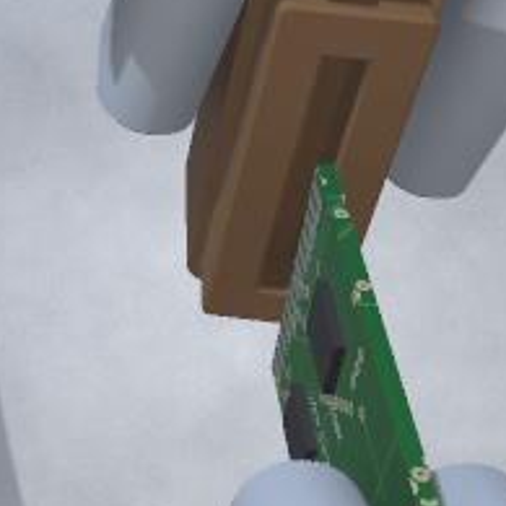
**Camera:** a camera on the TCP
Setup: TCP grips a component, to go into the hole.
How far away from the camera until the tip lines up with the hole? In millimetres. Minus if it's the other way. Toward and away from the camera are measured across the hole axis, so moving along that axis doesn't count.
-6
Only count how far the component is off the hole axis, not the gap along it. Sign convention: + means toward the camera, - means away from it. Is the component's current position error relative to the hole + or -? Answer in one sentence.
The error is -.
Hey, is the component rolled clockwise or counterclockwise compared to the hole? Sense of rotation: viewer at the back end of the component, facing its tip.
counterclockwise
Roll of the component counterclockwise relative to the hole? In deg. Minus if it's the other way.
3.5
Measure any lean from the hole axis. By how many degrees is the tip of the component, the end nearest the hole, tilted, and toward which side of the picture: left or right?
5.3° to the left
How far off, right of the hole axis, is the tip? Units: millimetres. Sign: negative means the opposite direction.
-2
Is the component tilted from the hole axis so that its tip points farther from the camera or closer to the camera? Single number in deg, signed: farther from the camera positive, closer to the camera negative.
-1.6
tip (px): [299, 271]
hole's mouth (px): [308, 185]
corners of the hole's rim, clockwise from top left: [324, 58], [368, 63], [294, 293], [257, 289]
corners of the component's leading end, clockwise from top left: [316, 162], [333, 163], [285, 365], [270, 364]
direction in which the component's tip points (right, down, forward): [0.02, -0.64, 0.77]
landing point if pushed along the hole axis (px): [294, 228]
